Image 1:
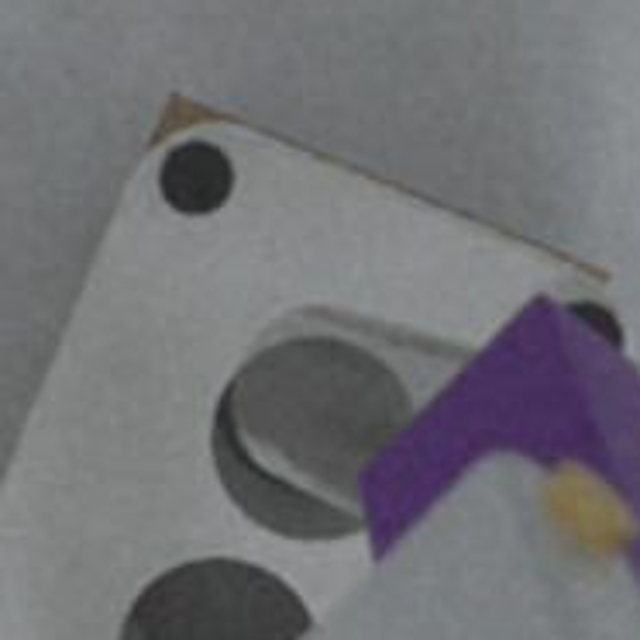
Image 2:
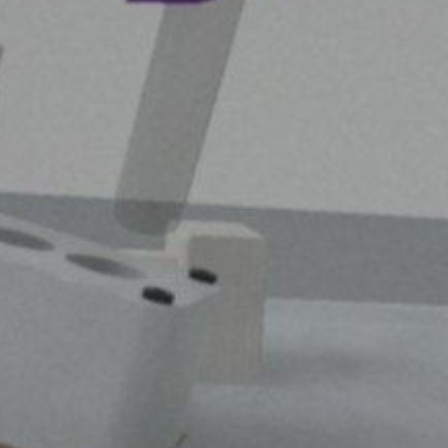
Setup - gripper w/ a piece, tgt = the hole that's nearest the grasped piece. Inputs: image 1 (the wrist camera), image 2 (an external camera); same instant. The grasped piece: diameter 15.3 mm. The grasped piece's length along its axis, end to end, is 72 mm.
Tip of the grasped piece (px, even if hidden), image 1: (313, 392)
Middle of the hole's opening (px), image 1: (314, 439)
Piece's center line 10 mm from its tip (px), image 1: (360, 411)
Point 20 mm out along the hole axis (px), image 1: (321, 471)
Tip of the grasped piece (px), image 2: (145, 218)
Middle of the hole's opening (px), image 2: (106, 266)
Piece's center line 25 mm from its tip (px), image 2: (172, 119)
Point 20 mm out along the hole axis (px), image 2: (129, 179)
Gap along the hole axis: 12.3 mm
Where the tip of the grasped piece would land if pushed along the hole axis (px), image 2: (130, 271)
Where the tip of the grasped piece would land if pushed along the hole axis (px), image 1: (309, 377)
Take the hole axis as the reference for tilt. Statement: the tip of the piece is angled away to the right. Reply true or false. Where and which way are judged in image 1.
false
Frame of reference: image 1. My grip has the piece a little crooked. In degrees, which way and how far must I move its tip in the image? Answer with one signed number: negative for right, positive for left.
-20°
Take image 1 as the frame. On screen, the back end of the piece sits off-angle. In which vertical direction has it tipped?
Down
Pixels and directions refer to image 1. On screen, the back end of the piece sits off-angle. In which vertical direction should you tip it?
Up
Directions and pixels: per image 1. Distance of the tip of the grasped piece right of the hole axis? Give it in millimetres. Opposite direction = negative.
-0.5
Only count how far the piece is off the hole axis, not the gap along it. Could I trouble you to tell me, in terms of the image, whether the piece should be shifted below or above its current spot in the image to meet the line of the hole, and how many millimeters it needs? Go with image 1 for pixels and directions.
Below, 5.6 mm
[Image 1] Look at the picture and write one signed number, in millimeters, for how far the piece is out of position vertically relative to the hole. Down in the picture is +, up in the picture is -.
-5.6 mm
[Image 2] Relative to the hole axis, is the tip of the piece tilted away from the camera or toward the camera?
Away
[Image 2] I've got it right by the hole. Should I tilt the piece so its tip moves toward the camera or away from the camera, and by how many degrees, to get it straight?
Tip toward the camera, 20°
